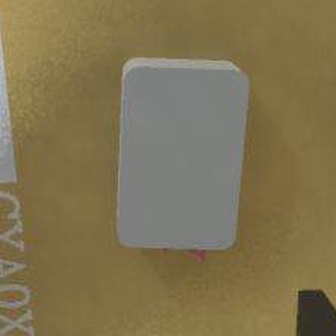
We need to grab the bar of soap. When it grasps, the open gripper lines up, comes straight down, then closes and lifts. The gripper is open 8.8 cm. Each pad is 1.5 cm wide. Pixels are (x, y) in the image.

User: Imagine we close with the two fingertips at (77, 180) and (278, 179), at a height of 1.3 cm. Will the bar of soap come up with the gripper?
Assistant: Yes
